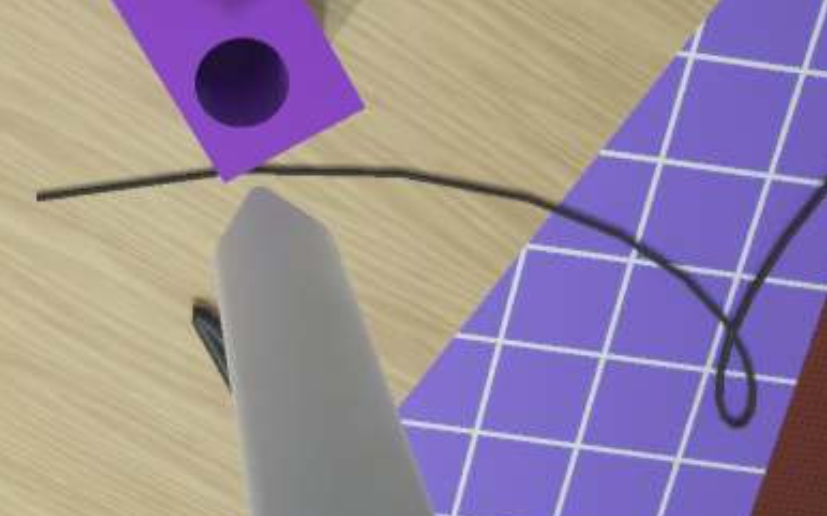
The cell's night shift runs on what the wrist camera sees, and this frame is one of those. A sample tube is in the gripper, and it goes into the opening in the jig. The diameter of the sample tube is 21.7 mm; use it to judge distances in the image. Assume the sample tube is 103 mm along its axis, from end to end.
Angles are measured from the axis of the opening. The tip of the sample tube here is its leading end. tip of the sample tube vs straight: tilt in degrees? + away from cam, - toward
-7°

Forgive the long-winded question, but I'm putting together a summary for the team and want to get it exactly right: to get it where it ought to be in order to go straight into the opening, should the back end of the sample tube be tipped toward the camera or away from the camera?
Toward

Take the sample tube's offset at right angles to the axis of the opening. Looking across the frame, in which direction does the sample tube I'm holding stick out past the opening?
To the left.

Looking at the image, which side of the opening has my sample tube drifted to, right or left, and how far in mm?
Left, 3.9 mm

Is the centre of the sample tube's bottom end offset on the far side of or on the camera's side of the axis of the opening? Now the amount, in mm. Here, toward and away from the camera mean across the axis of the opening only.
Far side, 8.9 mm

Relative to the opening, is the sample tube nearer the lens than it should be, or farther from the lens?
Farther

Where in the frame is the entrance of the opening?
(241, 83)

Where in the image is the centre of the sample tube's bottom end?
(259, 198)

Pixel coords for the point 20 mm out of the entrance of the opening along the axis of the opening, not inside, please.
(252, 112)

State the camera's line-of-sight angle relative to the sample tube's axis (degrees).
34°

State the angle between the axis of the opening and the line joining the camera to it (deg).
20°

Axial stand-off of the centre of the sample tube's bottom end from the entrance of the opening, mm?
41.2 mm

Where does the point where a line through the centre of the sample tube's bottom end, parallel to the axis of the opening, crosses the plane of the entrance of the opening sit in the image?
(237, 121)

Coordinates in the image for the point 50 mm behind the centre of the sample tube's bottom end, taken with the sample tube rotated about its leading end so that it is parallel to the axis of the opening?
(307, 360)
